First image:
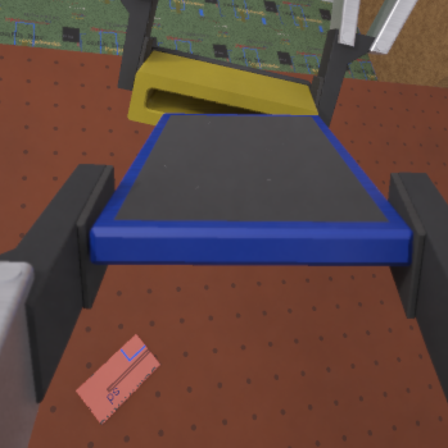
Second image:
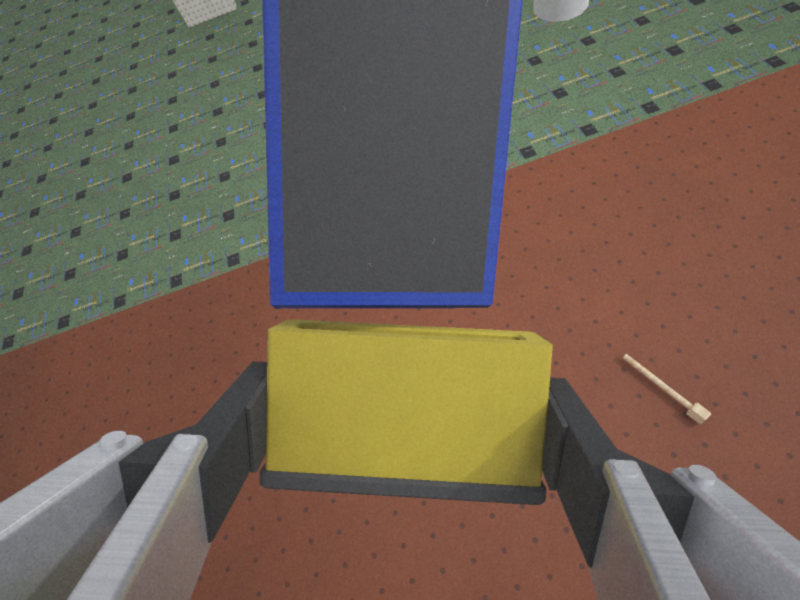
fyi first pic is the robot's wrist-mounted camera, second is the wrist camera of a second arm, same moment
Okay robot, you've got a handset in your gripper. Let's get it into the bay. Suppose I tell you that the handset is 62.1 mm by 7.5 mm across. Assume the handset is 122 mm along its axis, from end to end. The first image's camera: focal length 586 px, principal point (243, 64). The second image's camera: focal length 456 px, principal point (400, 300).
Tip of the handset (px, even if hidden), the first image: (241, 122)
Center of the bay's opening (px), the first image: (222, 115)
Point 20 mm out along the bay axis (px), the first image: (220, 132)
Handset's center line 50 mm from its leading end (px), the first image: (244, 154)
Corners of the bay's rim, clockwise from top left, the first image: (148, 88), (301, 122), (295, 142), (144, 108)
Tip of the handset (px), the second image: (384, 306)
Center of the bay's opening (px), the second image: (409, 331)
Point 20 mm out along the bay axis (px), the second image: (413, 261)
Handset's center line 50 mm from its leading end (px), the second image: (391, 117)
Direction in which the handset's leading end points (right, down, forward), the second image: [-0.05, 0.97, 0.25]
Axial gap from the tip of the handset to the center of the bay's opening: 6.9 mm
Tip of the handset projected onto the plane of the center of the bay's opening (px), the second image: (383, 330)
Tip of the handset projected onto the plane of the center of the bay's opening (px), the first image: (241, 117)

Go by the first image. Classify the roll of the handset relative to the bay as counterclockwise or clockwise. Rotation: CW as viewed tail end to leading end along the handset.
Counterclockwise

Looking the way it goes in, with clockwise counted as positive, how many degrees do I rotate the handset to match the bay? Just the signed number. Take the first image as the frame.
+12.2

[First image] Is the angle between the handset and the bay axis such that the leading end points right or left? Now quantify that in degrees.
Left, 1.1°

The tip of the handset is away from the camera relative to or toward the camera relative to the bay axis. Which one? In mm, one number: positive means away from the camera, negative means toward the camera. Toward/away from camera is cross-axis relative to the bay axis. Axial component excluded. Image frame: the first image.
0.0

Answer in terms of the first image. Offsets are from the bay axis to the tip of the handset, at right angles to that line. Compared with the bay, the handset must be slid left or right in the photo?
Left

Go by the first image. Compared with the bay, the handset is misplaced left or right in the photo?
Right

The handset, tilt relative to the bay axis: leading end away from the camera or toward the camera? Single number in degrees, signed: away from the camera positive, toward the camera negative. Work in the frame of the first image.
+8.3

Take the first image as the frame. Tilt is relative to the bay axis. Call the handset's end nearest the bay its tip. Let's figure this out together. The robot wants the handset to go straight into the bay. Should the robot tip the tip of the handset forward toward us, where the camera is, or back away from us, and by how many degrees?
Forward toward us, 8.3 degrees.

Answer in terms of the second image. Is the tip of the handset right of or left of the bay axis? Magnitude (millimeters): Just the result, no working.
Left, 7.4 mm

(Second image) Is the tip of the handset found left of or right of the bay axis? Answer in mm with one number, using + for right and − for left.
-7.4

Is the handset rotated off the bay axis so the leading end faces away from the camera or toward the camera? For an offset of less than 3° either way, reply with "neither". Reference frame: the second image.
Away
